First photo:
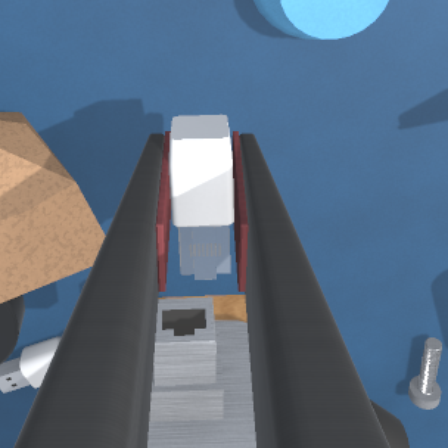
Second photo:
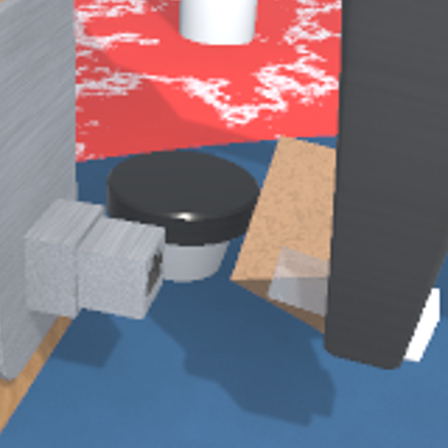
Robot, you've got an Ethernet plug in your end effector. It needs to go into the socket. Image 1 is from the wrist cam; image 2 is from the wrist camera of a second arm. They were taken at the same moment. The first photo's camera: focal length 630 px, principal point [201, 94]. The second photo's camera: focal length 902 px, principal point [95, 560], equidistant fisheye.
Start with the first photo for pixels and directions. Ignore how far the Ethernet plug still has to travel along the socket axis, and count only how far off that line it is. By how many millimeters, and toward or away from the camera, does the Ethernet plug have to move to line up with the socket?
10.2 mm away from the camera.
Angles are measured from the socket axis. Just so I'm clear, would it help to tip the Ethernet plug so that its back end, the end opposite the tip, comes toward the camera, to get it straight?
Yes
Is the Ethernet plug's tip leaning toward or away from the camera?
It's leaning toward the camera.
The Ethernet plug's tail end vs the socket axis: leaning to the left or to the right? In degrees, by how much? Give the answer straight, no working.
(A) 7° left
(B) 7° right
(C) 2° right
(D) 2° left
D
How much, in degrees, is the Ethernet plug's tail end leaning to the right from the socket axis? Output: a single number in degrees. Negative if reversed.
-2
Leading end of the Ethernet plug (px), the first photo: [205, 266]
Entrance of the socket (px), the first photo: [183, 319]
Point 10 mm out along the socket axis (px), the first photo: [183, 291]
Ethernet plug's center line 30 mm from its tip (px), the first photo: [200, 150]
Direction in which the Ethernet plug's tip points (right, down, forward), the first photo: [0.04, 0.94, 0.34]
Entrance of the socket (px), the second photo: [154, 273]
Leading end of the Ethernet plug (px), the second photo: [274, 272]
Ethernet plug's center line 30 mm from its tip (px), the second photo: [404, 317]
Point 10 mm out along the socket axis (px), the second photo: [196, 282]
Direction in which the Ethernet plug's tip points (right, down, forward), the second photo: [-0.94, -0.32, 0.08]
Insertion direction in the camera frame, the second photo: [-0.94, -0.26, 0.21]
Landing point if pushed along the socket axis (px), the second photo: [149, 246]
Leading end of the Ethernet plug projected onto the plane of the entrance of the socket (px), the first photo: [205, 349]
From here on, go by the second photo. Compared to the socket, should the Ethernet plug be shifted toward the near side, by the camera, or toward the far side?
Toward the far side, 10.0 mm.
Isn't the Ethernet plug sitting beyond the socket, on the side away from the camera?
No
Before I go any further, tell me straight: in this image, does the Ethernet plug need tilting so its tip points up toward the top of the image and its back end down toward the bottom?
No
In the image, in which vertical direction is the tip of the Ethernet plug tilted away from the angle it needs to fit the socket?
Up
